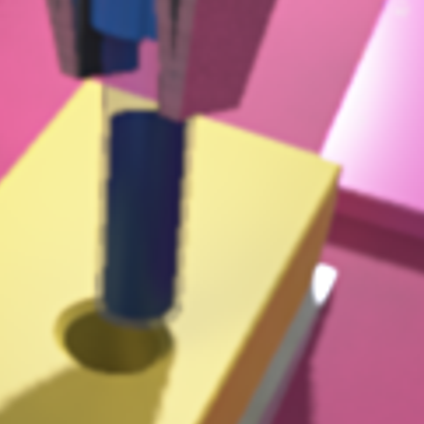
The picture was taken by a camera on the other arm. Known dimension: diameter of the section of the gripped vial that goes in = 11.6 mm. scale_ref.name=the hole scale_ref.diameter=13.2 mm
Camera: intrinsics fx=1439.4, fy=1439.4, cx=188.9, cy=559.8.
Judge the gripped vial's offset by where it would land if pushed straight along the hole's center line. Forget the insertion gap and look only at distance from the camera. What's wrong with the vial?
Too far from the camera.
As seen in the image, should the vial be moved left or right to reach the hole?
Left
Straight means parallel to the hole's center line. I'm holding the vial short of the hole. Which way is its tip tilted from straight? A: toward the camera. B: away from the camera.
A
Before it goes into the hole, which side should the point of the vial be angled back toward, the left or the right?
It should be angled back toward the left.
